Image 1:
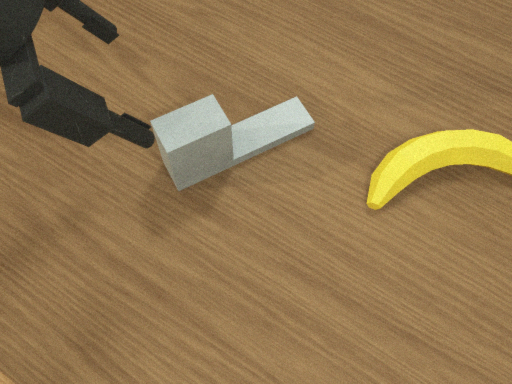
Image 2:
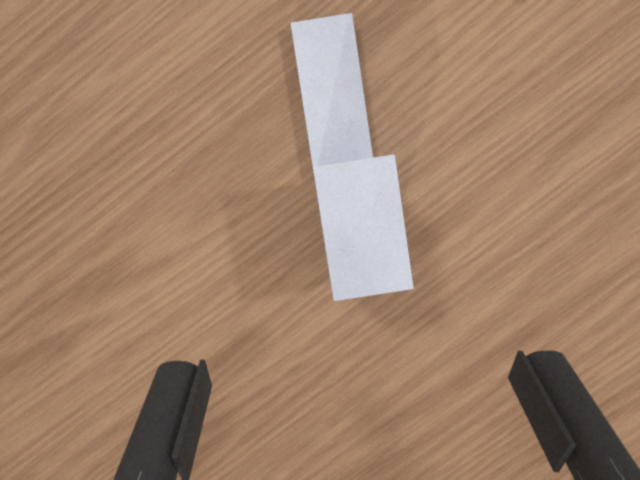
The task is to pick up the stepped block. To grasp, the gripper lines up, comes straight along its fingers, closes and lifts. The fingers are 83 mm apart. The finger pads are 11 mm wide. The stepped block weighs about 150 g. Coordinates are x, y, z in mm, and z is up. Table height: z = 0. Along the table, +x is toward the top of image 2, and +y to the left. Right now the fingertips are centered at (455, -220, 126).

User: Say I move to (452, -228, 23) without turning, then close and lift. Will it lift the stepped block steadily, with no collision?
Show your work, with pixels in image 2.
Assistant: Open fingertips: (278, 301) and (433, 296)
Their height above the table: 23 mm
Way in: clear.
Between the pads: nothing. They close 6 mm to the side of it.
Answer: No.
